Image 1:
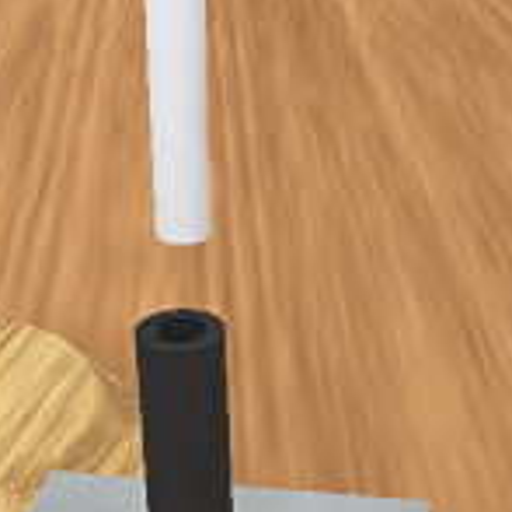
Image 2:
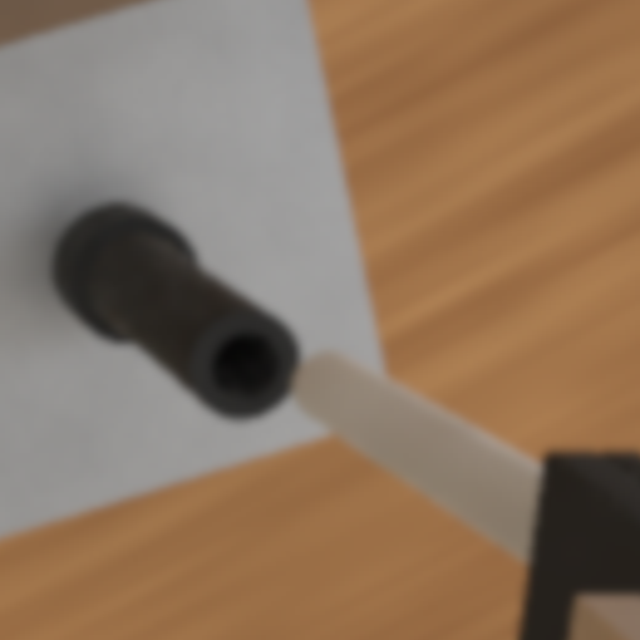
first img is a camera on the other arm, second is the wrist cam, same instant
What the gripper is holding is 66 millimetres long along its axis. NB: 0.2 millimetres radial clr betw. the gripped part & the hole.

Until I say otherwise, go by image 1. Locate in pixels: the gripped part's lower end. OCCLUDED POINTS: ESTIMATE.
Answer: (183, 232)
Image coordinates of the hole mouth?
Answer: (179, 329)
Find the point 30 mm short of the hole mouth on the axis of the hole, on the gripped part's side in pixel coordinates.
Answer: (165, 70)
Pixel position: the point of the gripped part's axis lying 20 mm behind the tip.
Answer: (177, 50)
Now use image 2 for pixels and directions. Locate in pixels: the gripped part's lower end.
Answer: (327, 385)
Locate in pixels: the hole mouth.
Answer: (245, 365)
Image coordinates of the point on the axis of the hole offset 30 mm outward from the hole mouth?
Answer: (399, 483)
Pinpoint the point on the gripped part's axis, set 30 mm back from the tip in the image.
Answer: (526, 509)
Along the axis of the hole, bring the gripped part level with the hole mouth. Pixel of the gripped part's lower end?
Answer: (266, 341)
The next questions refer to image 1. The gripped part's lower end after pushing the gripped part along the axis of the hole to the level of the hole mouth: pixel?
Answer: (189, 339)
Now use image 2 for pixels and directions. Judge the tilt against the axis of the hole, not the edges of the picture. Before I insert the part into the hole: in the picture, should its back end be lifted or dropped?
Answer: Dropped
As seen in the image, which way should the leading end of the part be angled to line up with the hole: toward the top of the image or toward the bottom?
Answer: top
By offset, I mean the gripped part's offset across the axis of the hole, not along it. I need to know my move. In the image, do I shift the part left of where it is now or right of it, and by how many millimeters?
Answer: Left of it, 1.7 mm
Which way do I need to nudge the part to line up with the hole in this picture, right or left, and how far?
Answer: Left, 1.7 mm
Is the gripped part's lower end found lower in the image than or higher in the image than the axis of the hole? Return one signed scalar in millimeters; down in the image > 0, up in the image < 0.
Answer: -2.2
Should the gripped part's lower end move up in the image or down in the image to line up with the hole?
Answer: down
